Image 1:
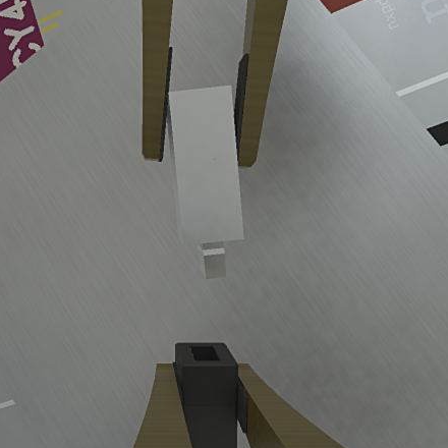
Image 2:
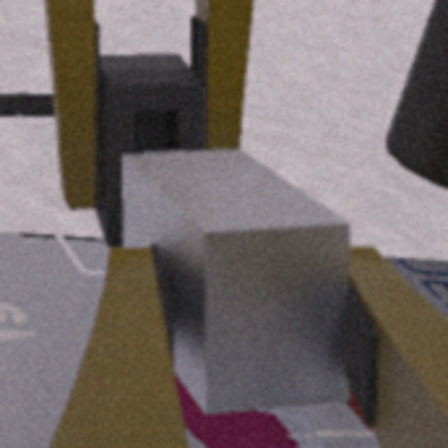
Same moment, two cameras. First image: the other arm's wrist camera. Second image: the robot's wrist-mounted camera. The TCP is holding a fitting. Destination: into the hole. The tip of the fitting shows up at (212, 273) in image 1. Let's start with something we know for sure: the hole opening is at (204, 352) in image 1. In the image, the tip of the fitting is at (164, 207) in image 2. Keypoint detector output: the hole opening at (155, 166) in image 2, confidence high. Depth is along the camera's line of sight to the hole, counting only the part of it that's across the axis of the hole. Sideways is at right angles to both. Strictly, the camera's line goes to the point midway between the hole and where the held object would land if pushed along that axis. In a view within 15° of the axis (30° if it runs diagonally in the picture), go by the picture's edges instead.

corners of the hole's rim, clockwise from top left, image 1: (190, 345), (212, 345), (220, 360), (195, 360)
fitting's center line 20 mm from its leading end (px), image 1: (206, 201)
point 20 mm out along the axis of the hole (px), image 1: (205, 282)
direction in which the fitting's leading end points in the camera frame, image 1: [0.11, 0.98, 0.15]
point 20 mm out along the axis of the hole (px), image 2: (174, 204)
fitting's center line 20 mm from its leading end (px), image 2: (203, 246)
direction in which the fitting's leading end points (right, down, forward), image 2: [-0.20, -0.09, 0.98]
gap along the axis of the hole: 23 mm
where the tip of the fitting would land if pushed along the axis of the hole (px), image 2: (143, 164)
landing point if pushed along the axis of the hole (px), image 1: (211, 353)
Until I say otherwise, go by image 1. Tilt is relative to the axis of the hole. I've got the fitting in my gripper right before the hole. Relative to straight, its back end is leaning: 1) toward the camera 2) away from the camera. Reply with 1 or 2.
1
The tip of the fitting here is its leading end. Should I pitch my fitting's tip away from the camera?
No.
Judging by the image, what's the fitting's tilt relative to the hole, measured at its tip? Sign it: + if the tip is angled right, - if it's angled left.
6°
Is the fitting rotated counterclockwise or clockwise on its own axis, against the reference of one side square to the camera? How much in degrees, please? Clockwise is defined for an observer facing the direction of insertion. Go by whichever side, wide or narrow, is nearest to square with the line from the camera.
6° counterclockwise
